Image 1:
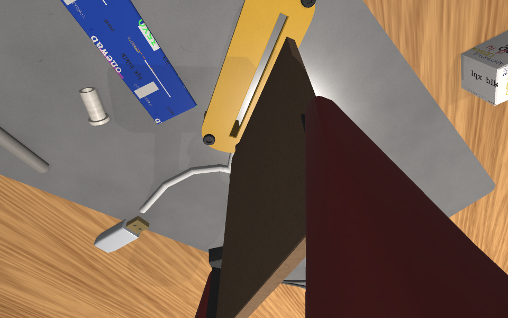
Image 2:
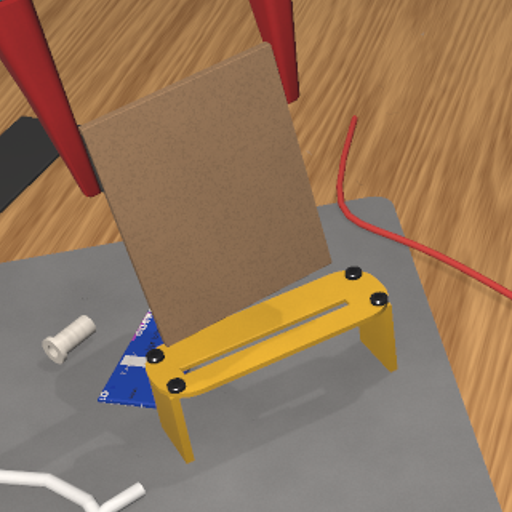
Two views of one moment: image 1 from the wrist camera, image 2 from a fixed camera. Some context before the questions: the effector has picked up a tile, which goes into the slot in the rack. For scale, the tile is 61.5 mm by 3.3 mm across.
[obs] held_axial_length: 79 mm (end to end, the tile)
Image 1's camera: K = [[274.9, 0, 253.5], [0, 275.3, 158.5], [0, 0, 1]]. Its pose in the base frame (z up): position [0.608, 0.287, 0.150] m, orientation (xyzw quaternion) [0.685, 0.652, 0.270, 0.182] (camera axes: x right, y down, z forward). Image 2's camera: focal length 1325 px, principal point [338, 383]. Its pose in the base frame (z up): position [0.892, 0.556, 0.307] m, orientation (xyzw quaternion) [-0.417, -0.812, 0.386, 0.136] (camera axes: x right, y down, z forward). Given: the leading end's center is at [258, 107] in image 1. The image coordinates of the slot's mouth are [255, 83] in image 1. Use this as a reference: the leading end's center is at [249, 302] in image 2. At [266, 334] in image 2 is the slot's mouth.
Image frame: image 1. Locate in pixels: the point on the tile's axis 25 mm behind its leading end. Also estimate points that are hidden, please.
[259, 142]
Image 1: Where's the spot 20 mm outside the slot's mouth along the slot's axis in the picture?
[261, 102]
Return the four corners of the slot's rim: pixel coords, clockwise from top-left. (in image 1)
[280, 12], [288, 16], [235, 137], [229, 135]
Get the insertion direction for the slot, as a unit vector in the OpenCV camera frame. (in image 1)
[-0.13, -0.60, 0.79]
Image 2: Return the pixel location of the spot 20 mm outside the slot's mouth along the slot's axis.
[258, 287]
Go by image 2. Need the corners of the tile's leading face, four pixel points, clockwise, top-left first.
[163, 343], [327, 259], [332, 263], [167, 348]
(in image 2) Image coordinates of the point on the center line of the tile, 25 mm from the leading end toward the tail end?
[227, 239]
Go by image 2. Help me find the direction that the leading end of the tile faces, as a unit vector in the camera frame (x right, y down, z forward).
[0.23, 0.76, 0.61]
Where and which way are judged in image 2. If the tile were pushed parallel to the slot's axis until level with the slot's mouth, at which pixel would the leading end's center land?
[256, 341]
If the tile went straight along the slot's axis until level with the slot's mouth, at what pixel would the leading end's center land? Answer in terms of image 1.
[253, 92]
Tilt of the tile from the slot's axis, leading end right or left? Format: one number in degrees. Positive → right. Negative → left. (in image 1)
+8
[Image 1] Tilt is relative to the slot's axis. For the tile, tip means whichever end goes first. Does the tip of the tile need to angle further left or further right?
Further left
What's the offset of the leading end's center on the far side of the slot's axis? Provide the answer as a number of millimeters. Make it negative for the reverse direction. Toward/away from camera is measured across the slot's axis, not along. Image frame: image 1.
+3.9
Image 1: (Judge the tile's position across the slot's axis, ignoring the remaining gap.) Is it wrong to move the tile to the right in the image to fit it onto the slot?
No
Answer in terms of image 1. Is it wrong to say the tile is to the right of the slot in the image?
Yes
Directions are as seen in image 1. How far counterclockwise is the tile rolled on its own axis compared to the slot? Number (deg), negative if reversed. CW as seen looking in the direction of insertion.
+1
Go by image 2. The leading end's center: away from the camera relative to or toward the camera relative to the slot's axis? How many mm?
2.3 mm toward
